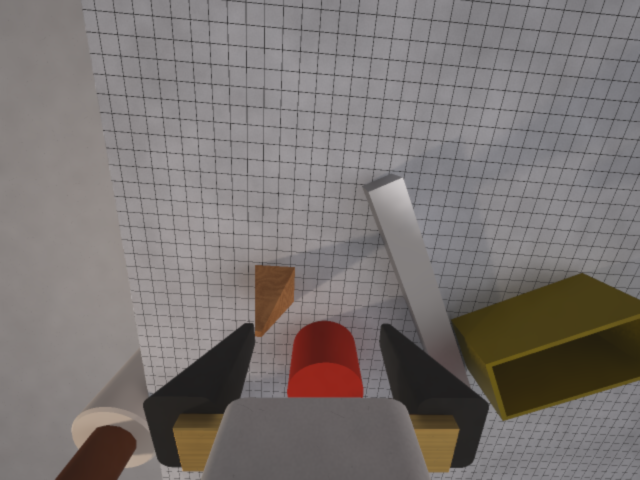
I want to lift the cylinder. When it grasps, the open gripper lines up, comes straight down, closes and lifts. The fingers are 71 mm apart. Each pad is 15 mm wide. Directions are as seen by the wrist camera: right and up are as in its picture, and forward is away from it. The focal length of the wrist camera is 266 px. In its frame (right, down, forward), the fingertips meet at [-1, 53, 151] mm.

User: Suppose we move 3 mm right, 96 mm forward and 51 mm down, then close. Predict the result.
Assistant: It's held firmly, and lifts cleanly.

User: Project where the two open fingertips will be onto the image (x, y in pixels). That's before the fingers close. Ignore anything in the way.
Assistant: [283, 351] and [360, 352]

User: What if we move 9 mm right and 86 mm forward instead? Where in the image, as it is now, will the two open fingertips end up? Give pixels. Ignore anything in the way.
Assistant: [288, 299] and [368, 299]

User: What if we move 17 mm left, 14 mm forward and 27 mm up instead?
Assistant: [232, 281] and [347, 282]

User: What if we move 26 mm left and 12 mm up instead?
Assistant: [208, 311] and [333, 312]

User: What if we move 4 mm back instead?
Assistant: [252, 335] and [381, 336]
